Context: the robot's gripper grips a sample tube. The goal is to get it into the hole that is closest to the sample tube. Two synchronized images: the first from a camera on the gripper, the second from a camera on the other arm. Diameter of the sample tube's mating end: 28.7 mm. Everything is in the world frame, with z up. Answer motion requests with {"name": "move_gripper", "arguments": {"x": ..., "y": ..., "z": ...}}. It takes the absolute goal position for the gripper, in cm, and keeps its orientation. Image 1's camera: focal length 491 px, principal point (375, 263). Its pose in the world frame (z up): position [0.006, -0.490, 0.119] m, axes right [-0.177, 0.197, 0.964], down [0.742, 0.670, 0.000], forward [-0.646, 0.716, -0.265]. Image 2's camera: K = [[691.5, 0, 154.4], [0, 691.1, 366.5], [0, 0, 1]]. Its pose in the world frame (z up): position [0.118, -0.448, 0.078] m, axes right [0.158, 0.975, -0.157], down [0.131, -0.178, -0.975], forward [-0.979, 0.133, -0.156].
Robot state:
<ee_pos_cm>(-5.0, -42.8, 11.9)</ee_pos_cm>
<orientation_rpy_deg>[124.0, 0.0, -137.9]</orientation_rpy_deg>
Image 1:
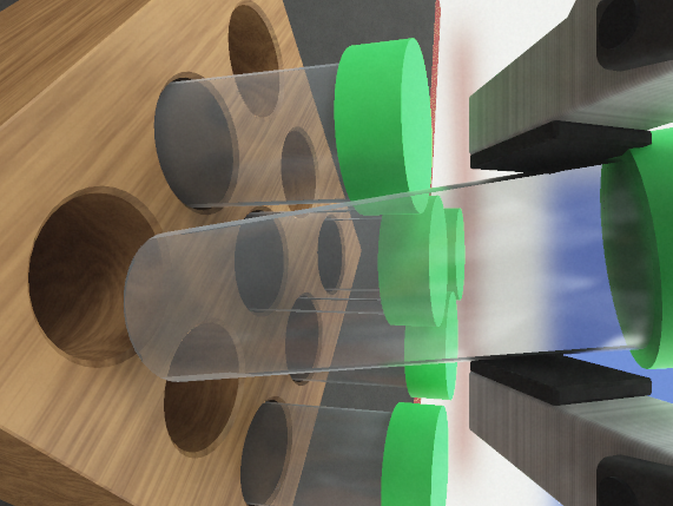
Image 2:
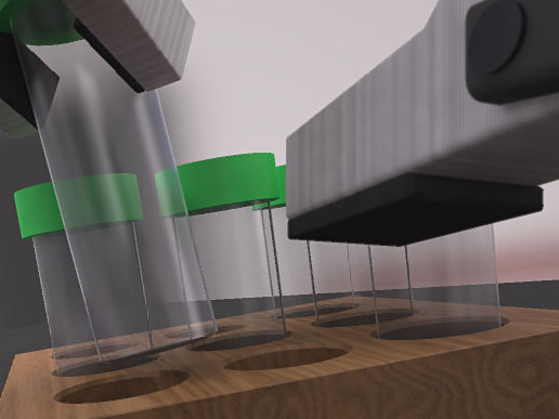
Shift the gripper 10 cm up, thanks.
{"name": "move_gripper", "arguments": {"x": -5.0, "y": -42.8, "z": 21.9}}
